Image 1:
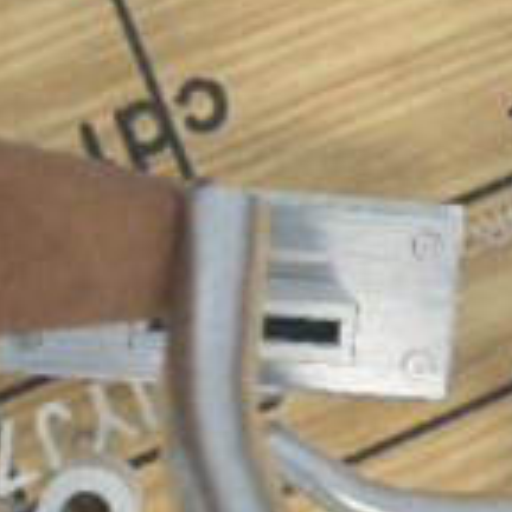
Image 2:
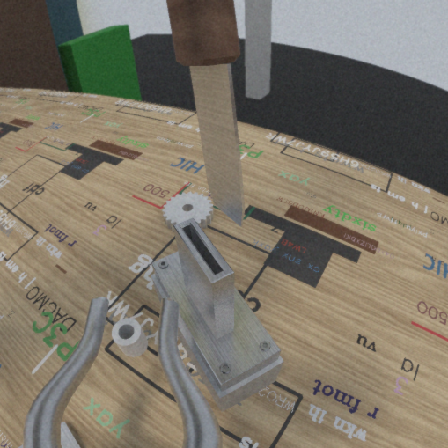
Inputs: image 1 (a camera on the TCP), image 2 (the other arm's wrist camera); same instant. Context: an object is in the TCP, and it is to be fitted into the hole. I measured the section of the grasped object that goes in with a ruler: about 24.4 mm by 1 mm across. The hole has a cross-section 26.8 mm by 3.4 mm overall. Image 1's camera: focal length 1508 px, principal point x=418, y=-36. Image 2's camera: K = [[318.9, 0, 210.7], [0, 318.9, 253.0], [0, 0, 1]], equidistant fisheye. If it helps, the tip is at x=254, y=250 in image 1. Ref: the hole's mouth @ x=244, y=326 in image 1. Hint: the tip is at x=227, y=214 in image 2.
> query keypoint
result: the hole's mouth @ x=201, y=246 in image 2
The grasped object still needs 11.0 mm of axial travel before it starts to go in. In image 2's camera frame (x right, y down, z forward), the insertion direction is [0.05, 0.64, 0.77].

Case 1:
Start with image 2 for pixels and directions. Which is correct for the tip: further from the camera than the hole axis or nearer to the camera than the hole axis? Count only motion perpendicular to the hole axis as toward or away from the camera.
further
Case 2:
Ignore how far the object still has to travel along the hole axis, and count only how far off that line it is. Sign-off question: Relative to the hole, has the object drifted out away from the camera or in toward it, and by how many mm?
Out away from the camera, 4.8 mm
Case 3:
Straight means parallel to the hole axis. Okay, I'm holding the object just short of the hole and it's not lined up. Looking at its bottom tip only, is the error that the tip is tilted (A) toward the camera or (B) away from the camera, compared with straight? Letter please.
A
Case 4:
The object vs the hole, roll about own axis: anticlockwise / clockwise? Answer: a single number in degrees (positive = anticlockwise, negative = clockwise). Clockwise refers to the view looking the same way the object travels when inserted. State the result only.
0
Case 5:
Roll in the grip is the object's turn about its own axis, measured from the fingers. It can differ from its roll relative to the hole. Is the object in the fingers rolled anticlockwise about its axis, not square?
no
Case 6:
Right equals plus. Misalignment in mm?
10.2 mm
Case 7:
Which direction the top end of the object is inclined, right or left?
It is inclined to the left.
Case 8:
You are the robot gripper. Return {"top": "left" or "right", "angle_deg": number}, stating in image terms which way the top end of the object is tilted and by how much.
{"top": "left", "angle_deg": 4}
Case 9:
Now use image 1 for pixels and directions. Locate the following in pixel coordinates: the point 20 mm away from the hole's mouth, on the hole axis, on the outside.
x=243, y=339
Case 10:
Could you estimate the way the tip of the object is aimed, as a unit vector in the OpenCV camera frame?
[0.11, 0.20, 0.97]
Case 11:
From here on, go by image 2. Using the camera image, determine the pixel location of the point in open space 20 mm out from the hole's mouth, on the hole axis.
x=196, y=206
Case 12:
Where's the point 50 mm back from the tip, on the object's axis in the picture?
x=208, y=72
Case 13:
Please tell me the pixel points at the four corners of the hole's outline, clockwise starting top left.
x=182, y=226, x=189, y=223, x=223, y=269, x=214, y=273
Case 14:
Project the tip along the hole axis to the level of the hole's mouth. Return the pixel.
x=227, y=235
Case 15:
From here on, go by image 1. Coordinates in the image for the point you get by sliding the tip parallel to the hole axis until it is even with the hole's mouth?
x=254, y=248
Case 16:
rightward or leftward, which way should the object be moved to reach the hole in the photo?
leftward
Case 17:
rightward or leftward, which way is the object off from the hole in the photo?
rightward
